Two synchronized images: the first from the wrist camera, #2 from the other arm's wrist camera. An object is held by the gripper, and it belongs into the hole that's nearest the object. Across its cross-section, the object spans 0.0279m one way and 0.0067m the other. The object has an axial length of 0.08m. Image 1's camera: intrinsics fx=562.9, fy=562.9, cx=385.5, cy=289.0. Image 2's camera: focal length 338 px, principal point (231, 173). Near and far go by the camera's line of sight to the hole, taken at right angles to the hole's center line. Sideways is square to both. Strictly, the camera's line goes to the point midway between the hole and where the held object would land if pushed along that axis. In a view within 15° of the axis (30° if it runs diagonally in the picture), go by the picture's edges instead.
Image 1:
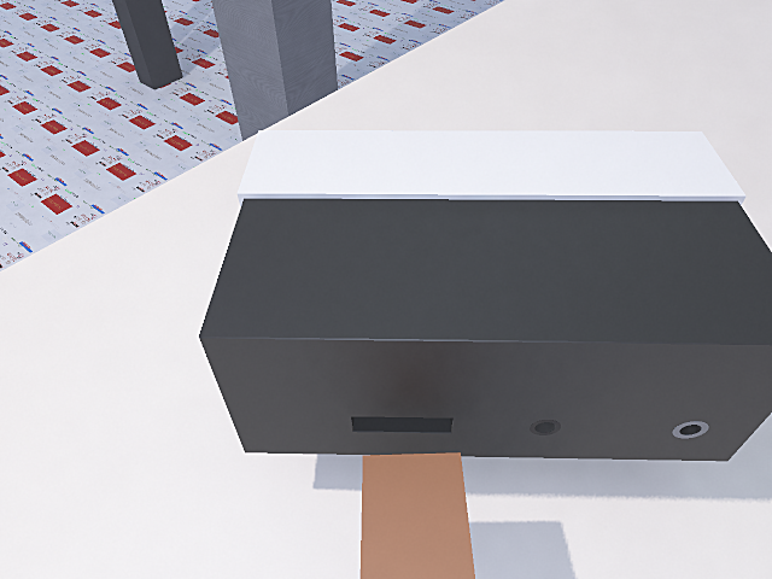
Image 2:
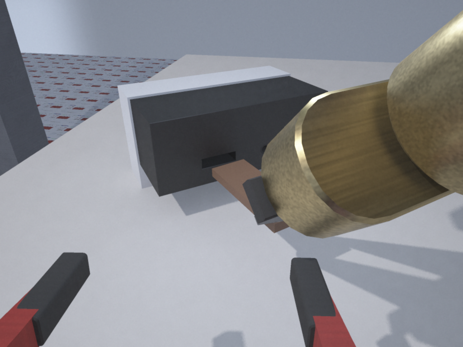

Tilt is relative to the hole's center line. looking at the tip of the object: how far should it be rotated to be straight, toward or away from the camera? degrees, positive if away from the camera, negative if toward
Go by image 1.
-2°
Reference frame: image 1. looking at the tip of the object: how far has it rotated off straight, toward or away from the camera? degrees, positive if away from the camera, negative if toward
+2°
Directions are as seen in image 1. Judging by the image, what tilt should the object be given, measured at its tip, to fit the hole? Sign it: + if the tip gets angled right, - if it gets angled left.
2°
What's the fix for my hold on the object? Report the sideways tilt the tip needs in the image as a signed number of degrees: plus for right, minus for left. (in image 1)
2°
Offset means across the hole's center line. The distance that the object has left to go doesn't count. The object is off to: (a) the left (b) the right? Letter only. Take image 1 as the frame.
b
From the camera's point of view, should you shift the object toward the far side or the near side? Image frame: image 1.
The near side
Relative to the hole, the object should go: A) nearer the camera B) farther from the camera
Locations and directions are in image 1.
A
